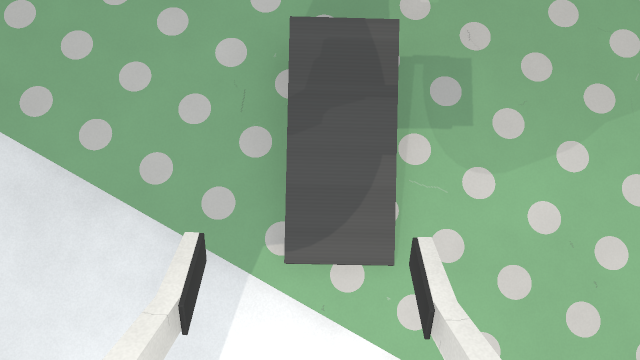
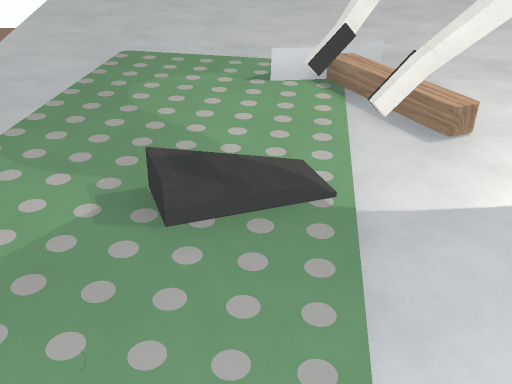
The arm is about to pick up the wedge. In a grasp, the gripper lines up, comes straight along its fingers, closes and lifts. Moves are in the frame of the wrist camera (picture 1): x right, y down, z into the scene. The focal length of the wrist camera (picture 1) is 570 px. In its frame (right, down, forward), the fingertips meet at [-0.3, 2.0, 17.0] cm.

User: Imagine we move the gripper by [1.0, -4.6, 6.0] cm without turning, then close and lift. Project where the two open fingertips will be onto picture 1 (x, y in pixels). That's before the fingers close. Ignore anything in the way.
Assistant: [260, 115] and [411, 119]

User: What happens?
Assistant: It's held firmly, and lifts cleanly.

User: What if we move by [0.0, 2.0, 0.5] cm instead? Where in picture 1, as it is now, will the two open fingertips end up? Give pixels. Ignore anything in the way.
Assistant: [208, 311] and [408, 314]

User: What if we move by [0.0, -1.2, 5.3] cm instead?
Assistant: [232, 198] and [389, 202]

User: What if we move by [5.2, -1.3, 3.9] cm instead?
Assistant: [369, 197] and [535, 200]
